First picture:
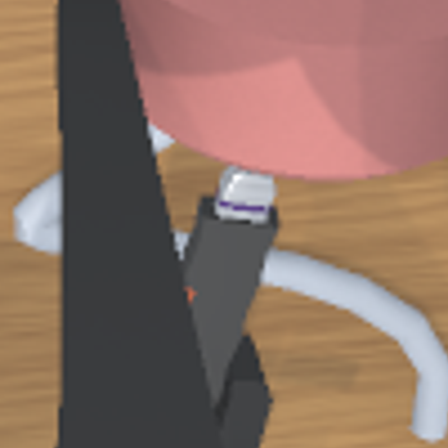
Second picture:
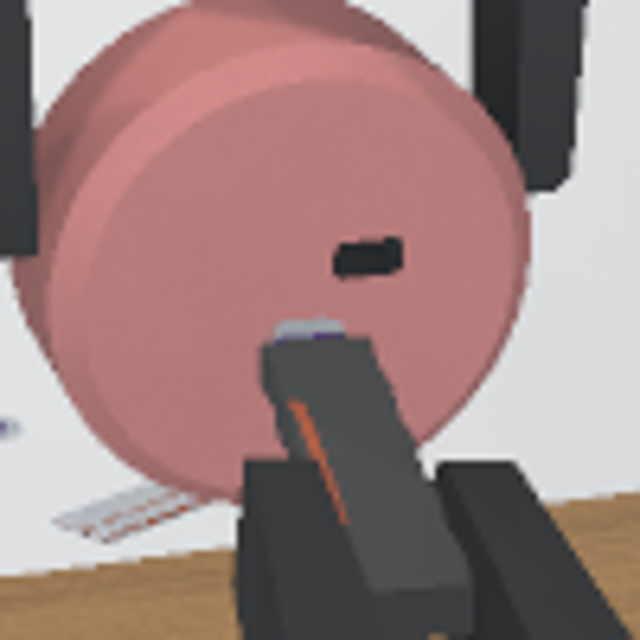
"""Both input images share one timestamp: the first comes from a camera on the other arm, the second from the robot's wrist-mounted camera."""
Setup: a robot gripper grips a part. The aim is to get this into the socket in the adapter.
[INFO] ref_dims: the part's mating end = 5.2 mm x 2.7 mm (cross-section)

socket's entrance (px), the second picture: (368,258)
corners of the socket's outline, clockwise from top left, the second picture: (334,244), (404,235), (403,272), (333,281)
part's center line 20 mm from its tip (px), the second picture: (352,457)
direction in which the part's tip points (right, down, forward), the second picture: [0.00, -0.47, 0.88]
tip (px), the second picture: (303,330)

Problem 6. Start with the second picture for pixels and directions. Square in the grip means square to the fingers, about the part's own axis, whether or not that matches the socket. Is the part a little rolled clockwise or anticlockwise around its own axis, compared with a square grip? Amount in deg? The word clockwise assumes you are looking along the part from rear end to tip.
6° anticlockwise
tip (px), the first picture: (253,168)
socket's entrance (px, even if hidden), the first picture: (355,83)
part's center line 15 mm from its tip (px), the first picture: (216,282)
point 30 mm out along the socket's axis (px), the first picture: (318,318)
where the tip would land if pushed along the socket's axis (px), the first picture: (264,81)

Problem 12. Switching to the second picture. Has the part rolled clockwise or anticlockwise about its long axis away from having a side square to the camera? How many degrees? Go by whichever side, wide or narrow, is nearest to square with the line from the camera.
19° clockwise
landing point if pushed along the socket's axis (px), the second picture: (259,275)
